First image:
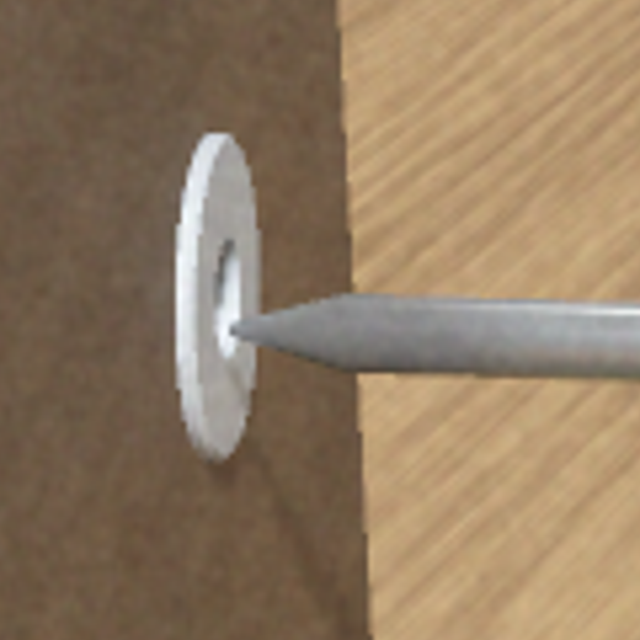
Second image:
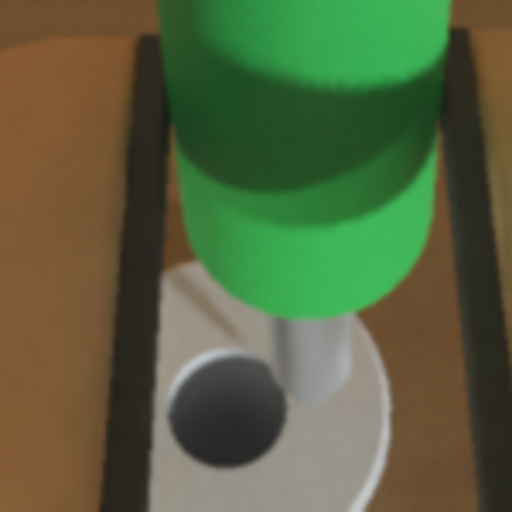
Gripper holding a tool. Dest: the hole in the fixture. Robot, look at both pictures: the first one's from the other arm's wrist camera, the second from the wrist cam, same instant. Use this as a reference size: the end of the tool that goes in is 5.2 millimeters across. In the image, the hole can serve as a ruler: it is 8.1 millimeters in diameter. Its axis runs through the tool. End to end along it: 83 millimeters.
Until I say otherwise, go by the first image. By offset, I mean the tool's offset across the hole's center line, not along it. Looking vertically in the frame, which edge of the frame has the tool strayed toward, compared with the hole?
The bottom edge

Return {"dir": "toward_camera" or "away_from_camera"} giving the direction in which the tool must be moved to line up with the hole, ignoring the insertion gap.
{"dir": "away_from_camera"}

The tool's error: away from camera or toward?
Toward the camera.

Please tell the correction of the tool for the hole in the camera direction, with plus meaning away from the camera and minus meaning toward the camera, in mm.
+5.3 mm
